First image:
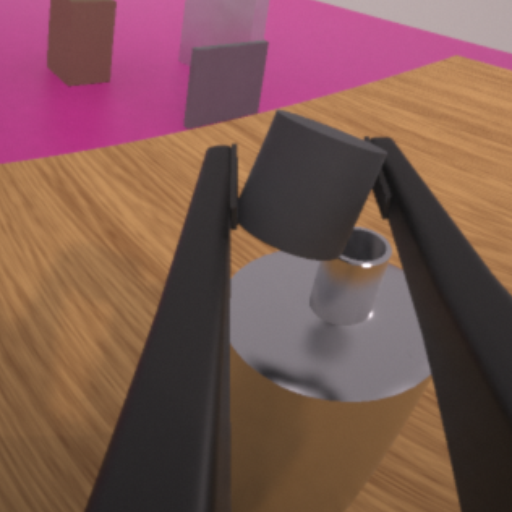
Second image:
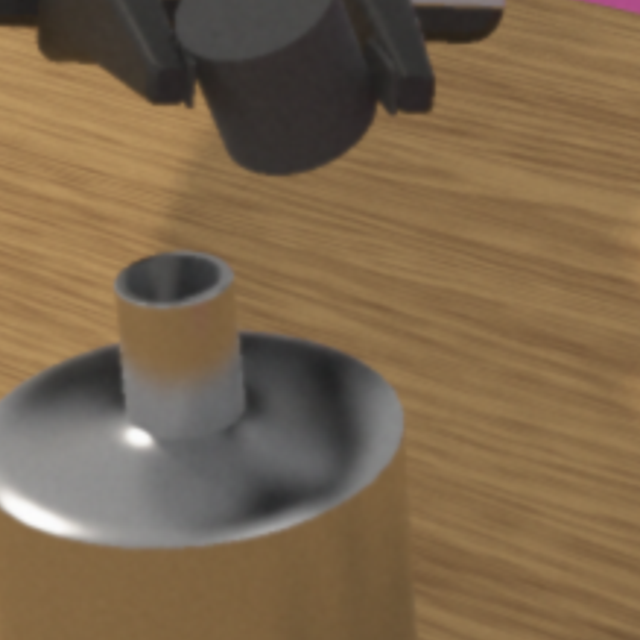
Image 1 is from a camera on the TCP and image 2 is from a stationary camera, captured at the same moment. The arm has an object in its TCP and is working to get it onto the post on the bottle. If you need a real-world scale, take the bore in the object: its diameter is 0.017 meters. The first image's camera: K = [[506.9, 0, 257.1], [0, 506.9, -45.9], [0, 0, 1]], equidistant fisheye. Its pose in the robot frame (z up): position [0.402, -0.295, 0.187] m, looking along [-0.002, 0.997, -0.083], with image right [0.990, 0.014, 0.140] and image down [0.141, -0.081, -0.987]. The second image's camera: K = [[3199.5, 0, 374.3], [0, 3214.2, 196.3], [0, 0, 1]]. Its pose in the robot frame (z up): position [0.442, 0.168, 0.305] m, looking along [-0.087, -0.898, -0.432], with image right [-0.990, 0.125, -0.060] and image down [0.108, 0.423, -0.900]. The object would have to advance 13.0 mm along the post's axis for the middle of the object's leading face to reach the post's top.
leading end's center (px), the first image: [286, 233]
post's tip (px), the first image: [359, 244]
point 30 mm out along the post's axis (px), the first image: [389, 127]
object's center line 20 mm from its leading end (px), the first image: [330, 136]
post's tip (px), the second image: [173, 277]
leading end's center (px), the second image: [300, 120]
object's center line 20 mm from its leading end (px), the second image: [256, 8]
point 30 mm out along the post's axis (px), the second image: [152, 63]
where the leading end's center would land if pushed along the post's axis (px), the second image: [307, 208]
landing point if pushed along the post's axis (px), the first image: [275, 284]

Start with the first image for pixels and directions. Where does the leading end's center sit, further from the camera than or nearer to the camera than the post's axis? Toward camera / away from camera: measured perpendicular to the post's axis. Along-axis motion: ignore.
nearer

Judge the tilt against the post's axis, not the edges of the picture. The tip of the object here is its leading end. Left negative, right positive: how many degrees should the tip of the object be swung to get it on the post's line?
10.3°

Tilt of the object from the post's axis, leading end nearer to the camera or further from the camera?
nearer

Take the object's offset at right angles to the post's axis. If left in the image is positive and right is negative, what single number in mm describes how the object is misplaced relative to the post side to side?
+14.7 mm

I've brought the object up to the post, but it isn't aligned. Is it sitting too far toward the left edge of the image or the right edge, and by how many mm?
The left edge, 14.7 mm
